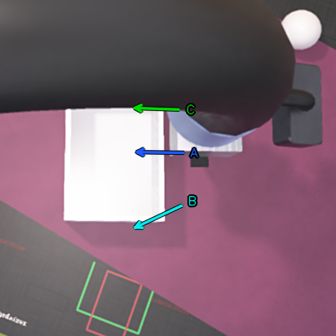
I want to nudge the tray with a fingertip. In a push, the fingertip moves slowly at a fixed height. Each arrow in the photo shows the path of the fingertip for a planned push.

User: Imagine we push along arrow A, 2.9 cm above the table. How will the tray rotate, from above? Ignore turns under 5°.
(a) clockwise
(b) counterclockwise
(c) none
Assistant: c

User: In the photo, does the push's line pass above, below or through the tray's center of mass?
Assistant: Through it

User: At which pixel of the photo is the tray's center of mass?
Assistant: (111, 152)

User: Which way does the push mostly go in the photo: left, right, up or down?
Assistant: left

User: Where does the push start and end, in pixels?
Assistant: From (183, 152) to (136, 152)
